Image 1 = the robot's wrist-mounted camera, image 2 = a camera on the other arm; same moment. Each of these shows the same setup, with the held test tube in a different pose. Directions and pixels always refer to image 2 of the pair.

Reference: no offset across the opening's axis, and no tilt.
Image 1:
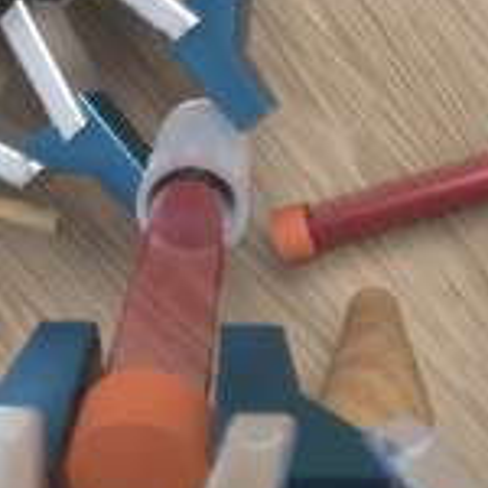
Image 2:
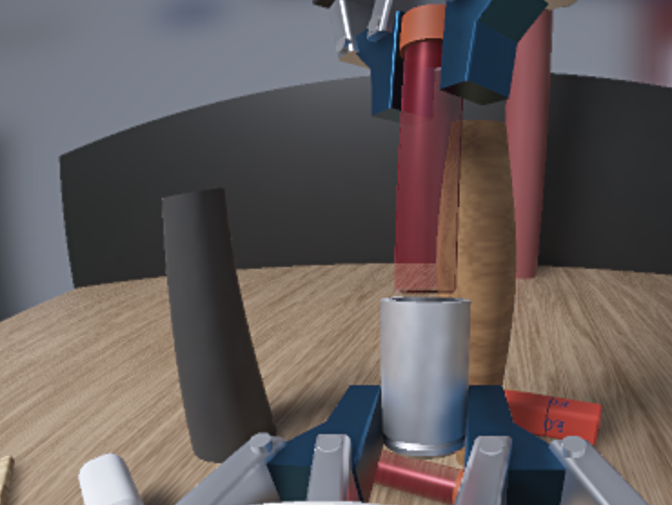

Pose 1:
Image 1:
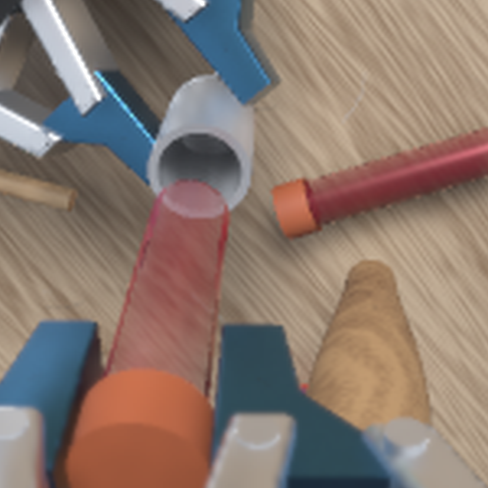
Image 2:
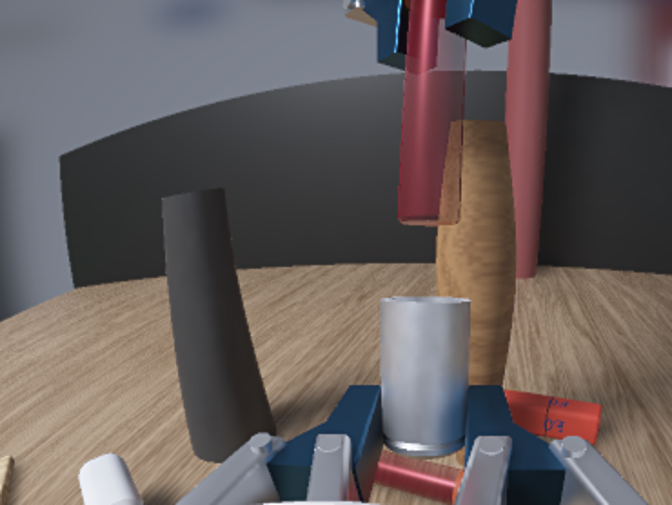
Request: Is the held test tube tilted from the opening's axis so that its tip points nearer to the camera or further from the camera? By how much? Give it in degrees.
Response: 0°

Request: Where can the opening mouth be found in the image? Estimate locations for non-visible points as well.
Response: [425, 299]

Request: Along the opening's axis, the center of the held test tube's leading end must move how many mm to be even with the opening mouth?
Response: 16.9 mm
